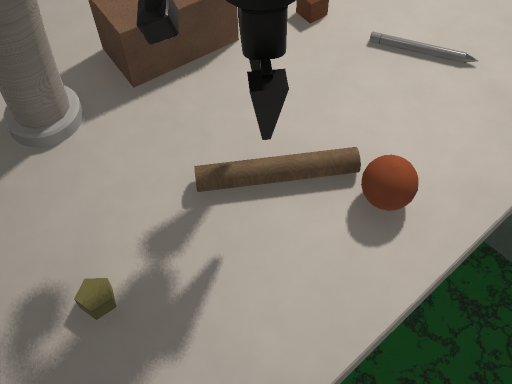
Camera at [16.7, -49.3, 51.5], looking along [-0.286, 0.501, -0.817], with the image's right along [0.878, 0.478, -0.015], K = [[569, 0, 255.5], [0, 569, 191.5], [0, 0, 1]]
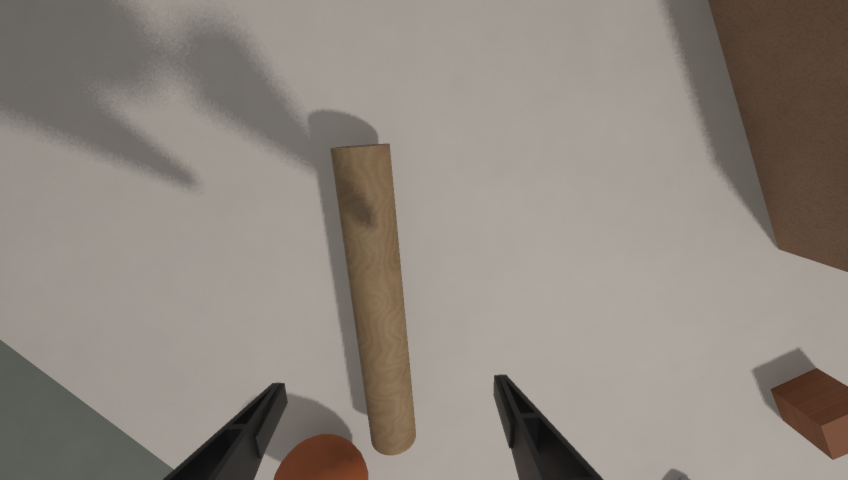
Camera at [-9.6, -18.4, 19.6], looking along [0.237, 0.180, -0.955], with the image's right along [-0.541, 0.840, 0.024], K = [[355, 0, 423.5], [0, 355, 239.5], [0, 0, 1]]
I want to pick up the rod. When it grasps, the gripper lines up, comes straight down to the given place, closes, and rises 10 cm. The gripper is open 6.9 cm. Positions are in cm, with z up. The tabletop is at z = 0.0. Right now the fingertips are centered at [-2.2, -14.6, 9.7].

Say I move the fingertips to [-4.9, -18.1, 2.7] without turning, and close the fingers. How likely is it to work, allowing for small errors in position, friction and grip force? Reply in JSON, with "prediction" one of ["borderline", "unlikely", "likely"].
{"prediction": "unlikely"}

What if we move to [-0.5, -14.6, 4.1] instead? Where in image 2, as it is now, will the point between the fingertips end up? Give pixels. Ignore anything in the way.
[380, 334]

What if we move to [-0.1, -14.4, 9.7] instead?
[364, 434]

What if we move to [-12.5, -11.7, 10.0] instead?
[681, 175]

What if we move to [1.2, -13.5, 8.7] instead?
[372, 446]

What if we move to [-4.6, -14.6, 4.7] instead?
[425, 273]

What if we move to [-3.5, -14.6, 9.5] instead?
[412, 355]

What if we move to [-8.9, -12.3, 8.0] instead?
[552, 246]
